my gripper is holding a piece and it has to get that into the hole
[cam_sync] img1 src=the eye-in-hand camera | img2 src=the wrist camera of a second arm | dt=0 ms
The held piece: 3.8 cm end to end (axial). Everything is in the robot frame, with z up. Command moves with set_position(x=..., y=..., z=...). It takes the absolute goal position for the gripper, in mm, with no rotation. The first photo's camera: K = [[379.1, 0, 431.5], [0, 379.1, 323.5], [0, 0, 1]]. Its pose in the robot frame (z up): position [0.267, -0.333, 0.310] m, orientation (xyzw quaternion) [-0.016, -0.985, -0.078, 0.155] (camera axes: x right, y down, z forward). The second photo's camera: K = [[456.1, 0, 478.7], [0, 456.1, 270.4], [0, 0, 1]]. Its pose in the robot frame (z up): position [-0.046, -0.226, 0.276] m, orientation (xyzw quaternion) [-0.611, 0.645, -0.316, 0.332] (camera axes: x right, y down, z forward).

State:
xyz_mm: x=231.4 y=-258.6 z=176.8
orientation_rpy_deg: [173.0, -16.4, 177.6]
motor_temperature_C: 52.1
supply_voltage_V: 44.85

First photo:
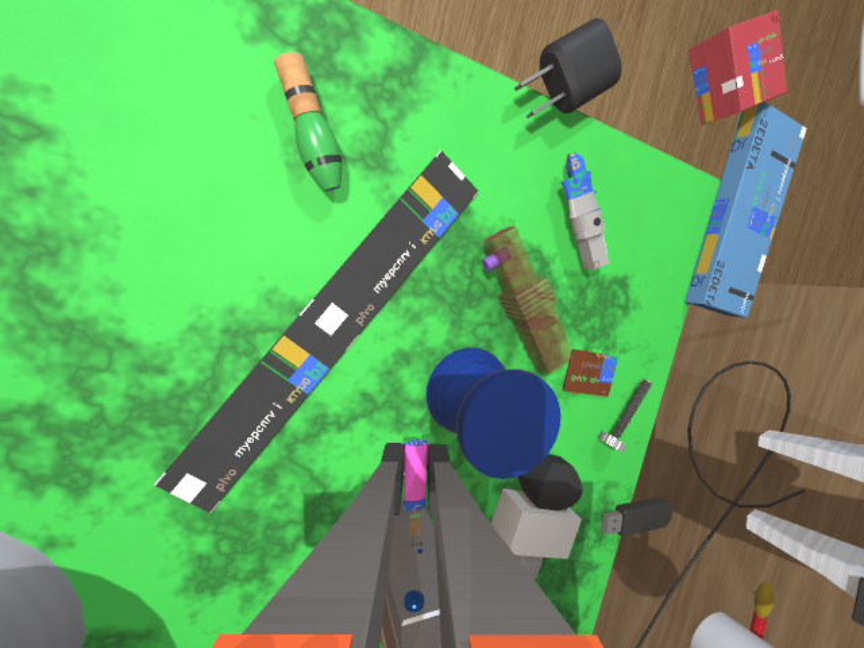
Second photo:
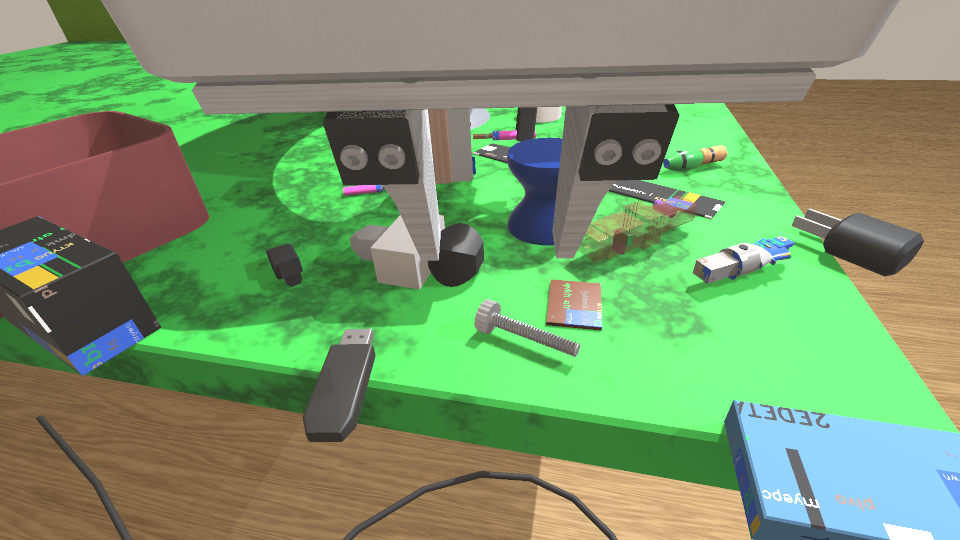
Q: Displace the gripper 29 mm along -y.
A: set_position(x=231.4, y=-287.6, z=176.8)
